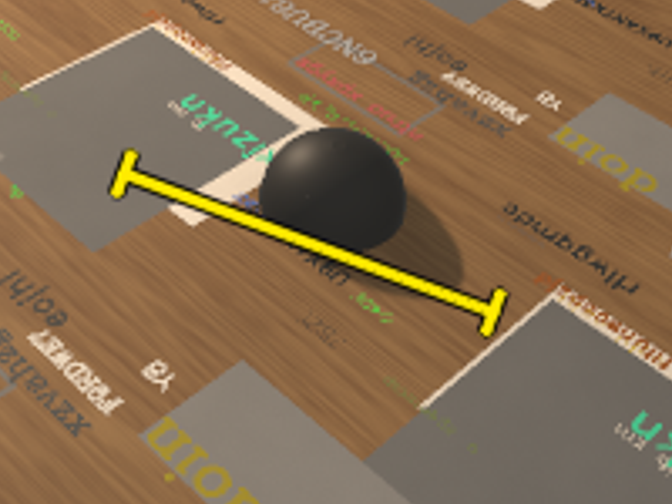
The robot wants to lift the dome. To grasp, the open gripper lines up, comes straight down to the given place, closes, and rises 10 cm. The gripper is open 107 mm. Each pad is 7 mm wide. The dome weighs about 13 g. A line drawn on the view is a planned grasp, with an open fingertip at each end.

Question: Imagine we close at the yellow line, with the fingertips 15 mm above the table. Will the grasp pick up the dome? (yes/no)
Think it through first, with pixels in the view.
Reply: Open fingertips: (124, 173) and (493, 312)
Way in: clear.
Between the pads: nothing. They close 13 mm to the side of it.
Answer: no
